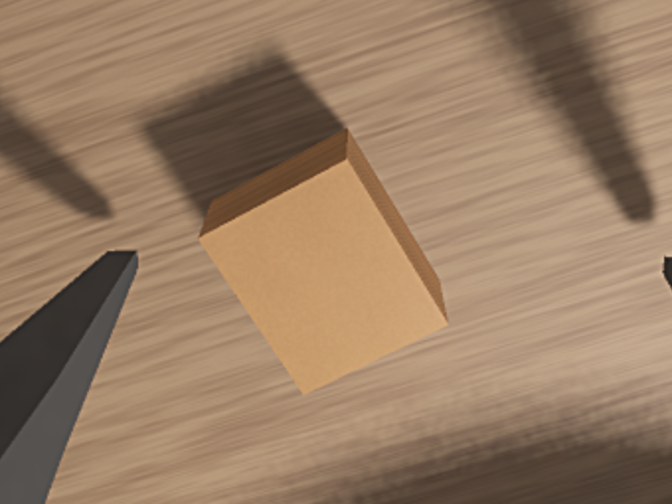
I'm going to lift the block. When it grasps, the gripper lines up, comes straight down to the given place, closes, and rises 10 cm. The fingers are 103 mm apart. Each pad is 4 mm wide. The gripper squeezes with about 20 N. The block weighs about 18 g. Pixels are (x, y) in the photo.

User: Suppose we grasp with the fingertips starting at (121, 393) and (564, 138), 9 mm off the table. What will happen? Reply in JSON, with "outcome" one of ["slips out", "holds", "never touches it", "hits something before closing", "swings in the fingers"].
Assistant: {"outcome": "holds"}
